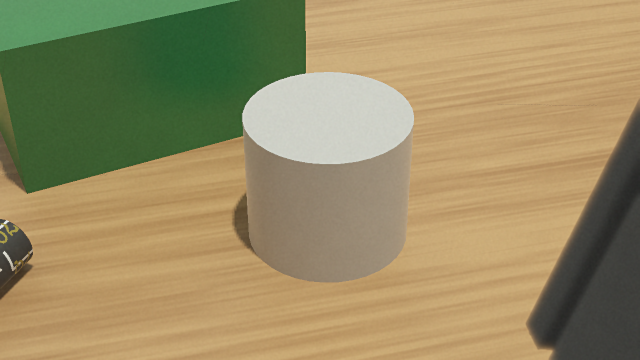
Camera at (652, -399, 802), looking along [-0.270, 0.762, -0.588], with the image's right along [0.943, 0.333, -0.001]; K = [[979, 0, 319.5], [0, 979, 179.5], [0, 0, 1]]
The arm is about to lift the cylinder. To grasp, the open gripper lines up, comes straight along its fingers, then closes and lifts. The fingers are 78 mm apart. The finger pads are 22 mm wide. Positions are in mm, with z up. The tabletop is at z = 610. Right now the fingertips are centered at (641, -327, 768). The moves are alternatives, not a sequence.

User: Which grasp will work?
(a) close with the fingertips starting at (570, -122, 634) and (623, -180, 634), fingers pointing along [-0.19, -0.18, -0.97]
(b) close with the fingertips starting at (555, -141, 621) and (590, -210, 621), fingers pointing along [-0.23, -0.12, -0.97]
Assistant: (b)

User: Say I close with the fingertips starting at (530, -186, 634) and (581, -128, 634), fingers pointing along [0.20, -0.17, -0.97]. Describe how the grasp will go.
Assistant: It slips out as the fingers close.

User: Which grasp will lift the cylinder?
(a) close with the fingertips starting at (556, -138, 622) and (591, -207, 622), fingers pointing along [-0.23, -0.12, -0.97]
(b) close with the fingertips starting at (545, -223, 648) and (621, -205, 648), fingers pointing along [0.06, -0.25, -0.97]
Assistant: (a)
